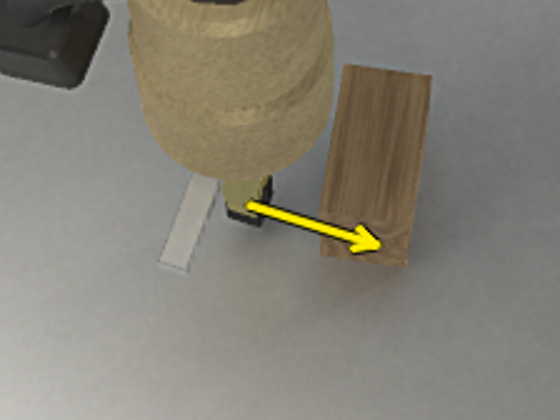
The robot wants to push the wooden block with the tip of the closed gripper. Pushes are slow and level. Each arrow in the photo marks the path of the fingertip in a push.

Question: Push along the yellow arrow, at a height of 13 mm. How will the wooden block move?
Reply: It slides, and turns counterclockwise by about 40° (seen from above).
